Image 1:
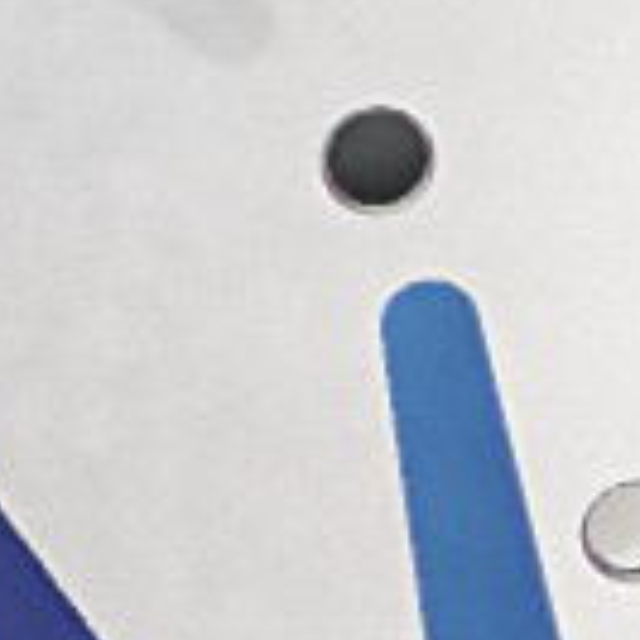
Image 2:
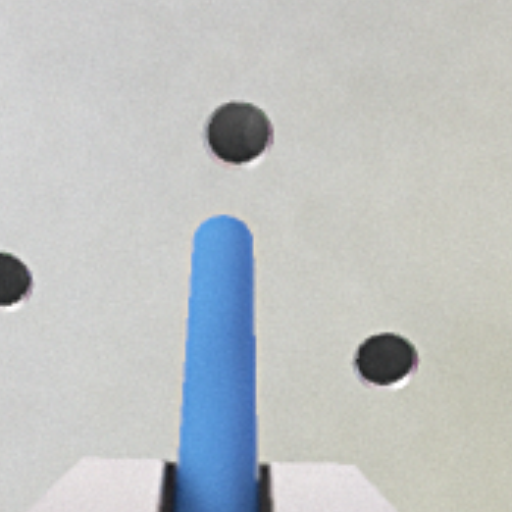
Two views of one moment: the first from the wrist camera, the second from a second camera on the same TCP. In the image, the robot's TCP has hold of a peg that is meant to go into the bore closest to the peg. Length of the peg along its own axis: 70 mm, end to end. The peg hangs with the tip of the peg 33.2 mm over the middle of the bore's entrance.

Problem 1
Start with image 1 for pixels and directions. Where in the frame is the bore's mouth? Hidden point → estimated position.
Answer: (377, 161)
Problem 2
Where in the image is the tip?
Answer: (429, 323)
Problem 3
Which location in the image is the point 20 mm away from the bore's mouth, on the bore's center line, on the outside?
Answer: (397, 252)
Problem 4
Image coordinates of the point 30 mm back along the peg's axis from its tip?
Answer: (472, 542)
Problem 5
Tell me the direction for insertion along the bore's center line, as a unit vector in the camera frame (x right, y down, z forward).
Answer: [-0.01, -0.19, 0.98]
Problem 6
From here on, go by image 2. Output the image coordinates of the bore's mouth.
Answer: (237, 136)
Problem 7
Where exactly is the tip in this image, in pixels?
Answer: (223, 241)
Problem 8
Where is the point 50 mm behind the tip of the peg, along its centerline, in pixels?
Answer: (216, 494)
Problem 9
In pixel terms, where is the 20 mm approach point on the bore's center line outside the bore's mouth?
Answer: (235, 195)
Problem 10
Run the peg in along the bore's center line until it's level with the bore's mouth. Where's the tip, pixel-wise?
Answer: (229, 136)
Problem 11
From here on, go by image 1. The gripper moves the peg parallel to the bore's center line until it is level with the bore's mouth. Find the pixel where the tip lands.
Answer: (392, 160)
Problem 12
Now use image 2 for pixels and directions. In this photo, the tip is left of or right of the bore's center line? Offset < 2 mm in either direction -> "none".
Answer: none
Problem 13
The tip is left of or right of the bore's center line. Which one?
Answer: left
